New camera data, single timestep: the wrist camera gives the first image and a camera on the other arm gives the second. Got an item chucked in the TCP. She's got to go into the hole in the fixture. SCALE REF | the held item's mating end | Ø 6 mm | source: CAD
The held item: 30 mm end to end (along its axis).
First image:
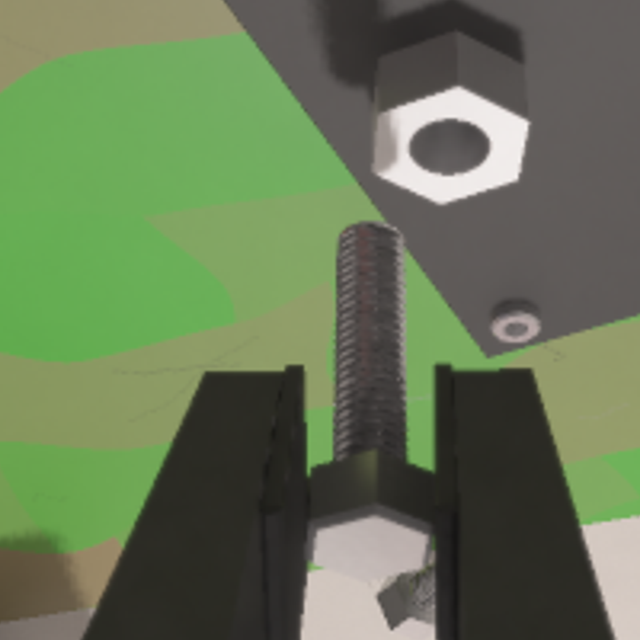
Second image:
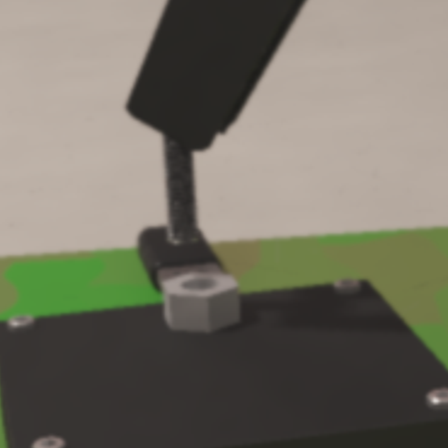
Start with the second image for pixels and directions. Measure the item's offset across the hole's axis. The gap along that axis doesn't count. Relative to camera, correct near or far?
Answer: Near
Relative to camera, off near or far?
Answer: Far
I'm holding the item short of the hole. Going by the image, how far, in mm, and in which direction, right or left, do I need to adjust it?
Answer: 2.5 mm, right
